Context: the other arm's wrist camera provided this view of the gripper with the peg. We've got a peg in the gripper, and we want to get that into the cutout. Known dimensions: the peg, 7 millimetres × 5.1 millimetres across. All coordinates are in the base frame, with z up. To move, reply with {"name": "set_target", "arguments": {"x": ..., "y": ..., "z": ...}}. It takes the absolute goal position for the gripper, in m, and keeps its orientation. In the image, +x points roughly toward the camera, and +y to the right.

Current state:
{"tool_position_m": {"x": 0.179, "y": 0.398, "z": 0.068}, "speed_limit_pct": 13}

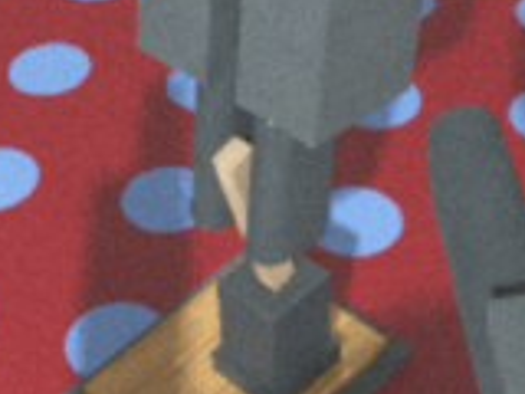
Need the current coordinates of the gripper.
{"x": 0.179, "y": 0.398, "z": 0.068}
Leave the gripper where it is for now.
{"name": "set_target", "arguments": {"x": 0.179, "y": 0.398, "z": 0.068}}
